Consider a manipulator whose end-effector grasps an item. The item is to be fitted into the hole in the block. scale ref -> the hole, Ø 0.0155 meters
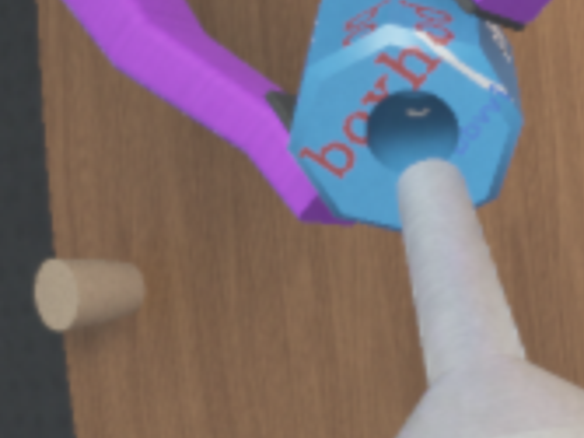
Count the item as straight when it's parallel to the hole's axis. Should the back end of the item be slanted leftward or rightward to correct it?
It should be slanted leftward.
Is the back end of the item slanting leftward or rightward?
It slants rightward.
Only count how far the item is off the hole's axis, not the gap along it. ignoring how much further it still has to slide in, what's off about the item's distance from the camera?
it's too far
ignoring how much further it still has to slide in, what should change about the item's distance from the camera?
make it closer
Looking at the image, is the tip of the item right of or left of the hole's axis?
right
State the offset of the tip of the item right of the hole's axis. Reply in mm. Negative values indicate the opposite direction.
3.0
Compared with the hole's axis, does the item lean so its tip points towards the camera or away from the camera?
towards
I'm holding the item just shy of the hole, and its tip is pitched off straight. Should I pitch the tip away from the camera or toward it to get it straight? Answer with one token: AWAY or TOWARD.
AWAY
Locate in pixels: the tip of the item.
[430, 188]
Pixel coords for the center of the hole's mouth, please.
[412, 132]
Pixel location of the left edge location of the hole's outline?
[364, 132]
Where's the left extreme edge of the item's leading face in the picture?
[396, 191]
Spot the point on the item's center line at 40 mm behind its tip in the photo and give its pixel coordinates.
[477, 369]
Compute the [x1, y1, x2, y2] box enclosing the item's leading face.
[396, 159, 464, 215]
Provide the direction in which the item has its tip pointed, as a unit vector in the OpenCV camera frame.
[-0.21, -0.58, 0.79]
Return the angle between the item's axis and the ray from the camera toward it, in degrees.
38 degrees
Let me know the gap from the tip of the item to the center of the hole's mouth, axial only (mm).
13.4 mm
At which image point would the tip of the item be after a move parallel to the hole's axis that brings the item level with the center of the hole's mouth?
[430, 148]
